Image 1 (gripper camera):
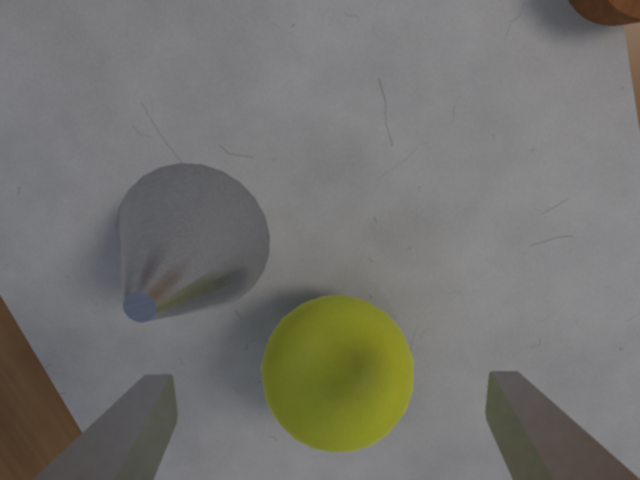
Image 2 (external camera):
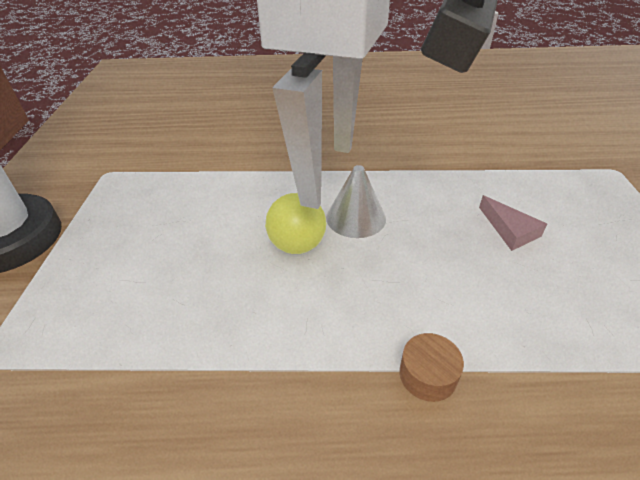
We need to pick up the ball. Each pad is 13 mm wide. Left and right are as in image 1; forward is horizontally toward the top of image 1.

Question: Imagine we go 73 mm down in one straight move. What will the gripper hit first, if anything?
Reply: The steel cone
